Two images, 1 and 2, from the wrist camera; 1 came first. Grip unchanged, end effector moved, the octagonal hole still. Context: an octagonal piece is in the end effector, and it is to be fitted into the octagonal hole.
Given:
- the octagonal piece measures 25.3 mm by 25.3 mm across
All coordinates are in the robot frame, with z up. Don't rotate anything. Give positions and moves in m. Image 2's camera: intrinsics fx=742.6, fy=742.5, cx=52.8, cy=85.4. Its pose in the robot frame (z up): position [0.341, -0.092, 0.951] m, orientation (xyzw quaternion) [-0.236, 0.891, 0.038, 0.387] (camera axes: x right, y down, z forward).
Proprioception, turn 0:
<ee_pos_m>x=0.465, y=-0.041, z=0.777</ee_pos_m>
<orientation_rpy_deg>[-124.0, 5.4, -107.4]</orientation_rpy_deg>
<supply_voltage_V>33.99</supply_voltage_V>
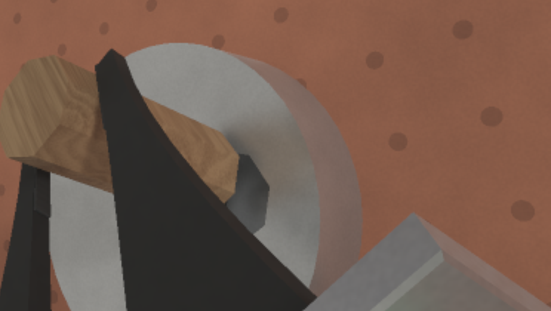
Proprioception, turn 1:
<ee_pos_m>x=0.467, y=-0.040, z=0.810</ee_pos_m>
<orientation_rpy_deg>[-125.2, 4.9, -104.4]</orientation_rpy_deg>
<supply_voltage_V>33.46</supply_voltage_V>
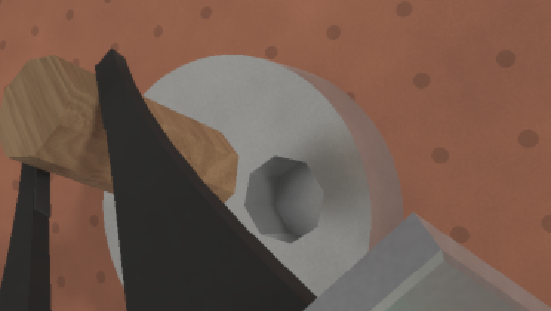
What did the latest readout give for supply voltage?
33.46 V
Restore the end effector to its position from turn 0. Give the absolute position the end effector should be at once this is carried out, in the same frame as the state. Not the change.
x=0.465, y=-0.041, z=0.777
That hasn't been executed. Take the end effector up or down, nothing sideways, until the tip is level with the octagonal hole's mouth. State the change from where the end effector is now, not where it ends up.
x=0.000, y=0.000, z=-0.039
